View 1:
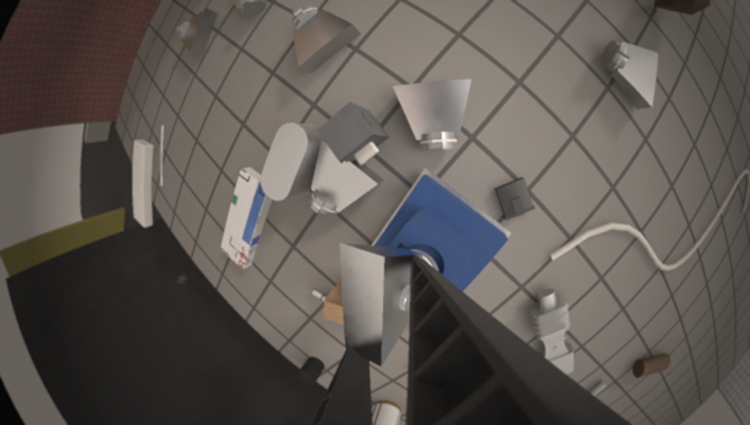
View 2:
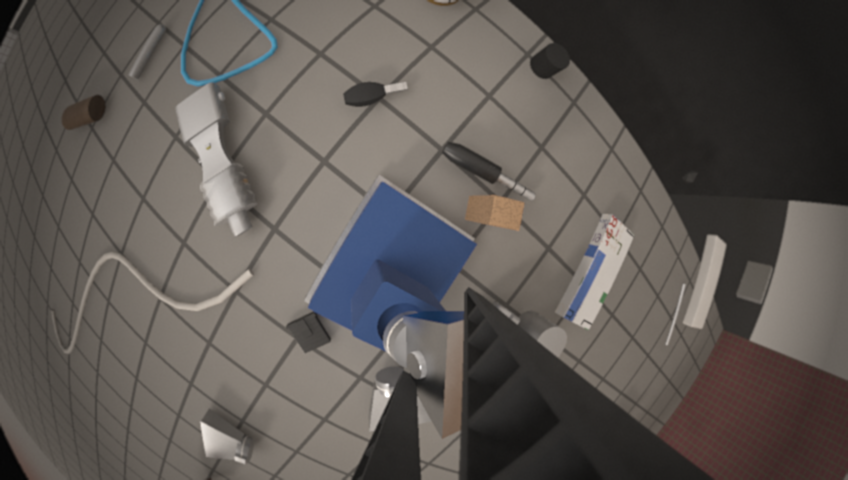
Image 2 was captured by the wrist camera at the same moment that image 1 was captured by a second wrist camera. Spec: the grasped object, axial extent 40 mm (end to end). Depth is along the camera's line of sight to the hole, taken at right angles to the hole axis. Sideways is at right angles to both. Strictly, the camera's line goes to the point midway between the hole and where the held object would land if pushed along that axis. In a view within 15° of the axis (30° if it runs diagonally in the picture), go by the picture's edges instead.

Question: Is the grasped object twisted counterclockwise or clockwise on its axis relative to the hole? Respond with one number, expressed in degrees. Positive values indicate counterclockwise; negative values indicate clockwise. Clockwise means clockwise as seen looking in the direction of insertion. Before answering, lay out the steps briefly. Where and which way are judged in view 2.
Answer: Across its leading end, its midline runs from (379, 340) to (429, 328)
Matched to the hole, that would run from (383, 326) to (426, 341)
So it's rolled about 32° counterclockwise
=> 32
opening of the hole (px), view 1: (421, 265)
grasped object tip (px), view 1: (418, 271)
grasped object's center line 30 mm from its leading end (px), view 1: (378, 299)
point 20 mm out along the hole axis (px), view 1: (412, 283)
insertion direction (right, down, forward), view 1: [0.29, -0.17, 0.94]
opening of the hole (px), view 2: (402, 326)
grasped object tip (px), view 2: (405, 334)
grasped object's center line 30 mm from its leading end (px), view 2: (449, 367)
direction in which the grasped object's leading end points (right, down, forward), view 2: [-0.58, -0.13, 0.80]
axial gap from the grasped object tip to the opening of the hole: 7.6 mm
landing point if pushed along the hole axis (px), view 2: (402, 326)
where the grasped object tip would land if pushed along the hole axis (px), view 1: (421, 265)
